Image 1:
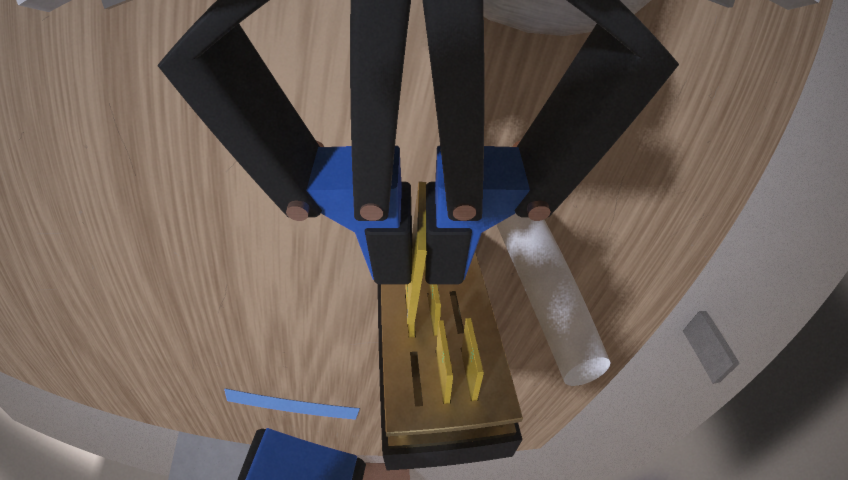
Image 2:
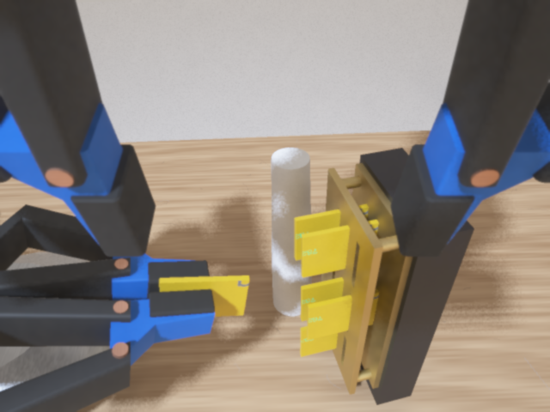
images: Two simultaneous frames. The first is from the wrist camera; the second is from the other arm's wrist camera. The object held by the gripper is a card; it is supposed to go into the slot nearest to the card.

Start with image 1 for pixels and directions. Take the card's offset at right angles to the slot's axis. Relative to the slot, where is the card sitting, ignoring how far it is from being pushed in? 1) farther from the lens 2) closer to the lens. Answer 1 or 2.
1
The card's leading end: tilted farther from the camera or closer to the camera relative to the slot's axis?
Farther
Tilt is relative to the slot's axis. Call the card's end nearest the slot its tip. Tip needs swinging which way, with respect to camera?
Toward the camera.
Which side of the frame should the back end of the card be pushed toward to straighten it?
Left
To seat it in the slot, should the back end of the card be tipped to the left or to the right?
left
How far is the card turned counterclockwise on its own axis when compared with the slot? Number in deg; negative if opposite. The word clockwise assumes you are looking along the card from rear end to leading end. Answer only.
-5
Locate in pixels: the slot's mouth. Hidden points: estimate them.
[416, 377]
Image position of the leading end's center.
[411, 290]
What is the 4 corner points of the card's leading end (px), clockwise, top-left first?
[409, 259], [415, 259], [414, 324], [406, 324]
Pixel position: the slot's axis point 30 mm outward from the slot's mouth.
[415, 329]
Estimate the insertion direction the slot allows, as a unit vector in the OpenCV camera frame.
[0.00, 0.79, 0.62]
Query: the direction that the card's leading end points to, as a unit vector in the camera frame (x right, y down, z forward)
[-0.10, 0.68, 0.73]
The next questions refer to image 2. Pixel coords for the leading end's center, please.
[246, 296]
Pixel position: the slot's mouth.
[355, 265]
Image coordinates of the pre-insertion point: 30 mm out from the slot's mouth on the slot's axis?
[282, 281]
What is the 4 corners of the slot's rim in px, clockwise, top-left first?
[356, 241], [359, 246], [353, 288], [351, 282]
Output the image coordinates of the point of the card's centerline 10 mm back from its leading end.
[220, 297]
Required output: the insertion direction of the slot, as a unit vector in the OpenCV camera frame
[0.97, -0.18, 0.16]
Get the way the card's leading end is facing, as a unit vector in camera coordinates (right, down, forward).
[0.98, 0.00, 0.20]
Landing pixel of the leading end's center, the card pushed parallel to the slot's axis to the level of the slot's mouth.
[355, 272]
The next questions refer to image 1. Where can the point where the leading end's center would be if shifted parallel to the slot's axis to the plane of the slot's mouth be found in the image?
[413, 370]
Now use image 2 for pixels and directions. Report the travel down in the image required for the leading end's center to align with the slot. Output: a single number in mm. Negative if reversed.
-2.7
